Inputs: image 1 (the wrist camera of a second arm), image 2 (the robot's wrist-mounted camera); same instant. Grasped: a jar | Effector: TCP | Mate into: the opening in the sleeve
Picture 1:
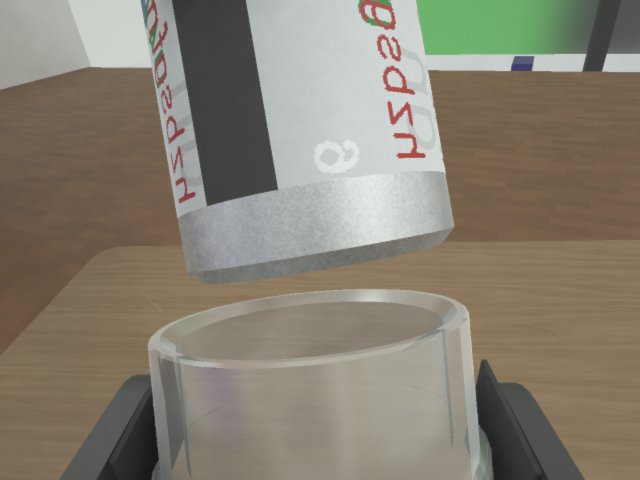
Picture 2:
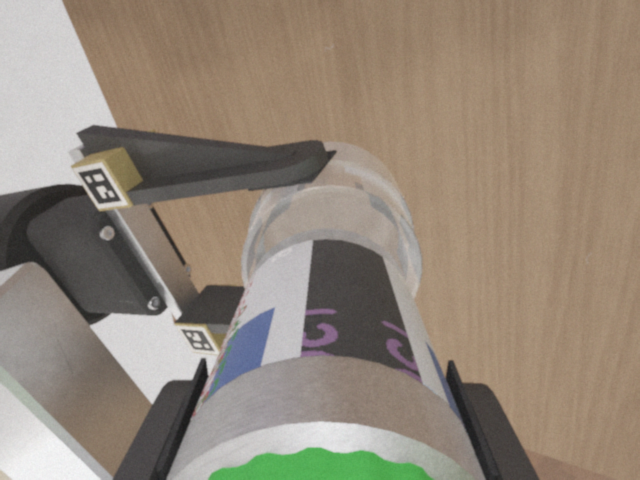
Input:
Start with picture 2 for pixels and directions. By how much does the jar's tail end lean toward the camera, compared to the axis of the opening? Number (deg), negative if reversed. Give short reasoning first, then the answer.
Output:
If it were straight, the jar would be seen about 33° from end-on
It's seen about 28° from end-on
Its tail end leans 33 - 28 = 5° toward the camera, so its leading end points away from the camera
Answer: 5
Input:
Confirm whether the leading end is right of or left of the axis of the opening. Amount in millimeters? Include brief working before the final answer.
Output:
Leading end at [327, 301], opening at [331, 273]
Gap along the axis ≈ 8.5 mm
Pushed straight in, it lands at [327, 284]
Its miss has a component of 4.0 px left
Scale that way ≈ 3.73 px/mm
Offset = 4.0 / 3.73 = 1.1 mm
Answer: left, 1.1 mm
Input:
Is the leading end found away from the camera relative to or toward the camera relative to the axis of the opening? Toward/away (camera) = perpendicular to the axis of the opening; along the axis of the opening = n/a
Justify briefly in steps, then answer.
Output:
Picture 2: leading end at [327, 301], opening at [331, 273]
Picture 1: leading end at [322, 261], opening at [309, 314]
Let g be the gap along the axis, d the offset away from picture 2's camera, and s the offset to the right in picture 2
s ≈ -1.1 mm
In picture 2 it looks 7.1 mm out along the axis: 0.49 g + 0.87 d + 0.01 s = 7.1
In picture 1 it looks 7.9 mm out along the axis: 0.98 g - 0.07 d + 0.19 s = 7.9
Solving: g = 8.5 mm, d = 3.4 mm
Answer: away
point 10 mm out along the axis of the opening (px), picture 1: [303, 252]
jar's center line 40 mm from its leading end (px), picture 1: [279, 8]
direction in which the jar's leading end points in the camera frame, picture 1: [0.17, 0.99, 0.00]
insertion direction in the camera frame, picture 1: [0.09, 1.00, 0.02]
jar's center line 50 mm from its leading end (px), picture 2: [325, 475]
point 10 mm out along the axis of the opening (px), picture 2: [331, 293]
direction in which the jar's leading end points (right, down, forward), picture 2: [0.02, -0.34, 0.94]
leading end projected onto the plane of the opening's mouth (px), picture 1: [327, 315]
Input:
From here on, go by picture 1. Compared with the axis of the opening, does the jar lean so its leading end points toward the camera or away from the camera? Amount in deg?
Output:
toward, 1 deg
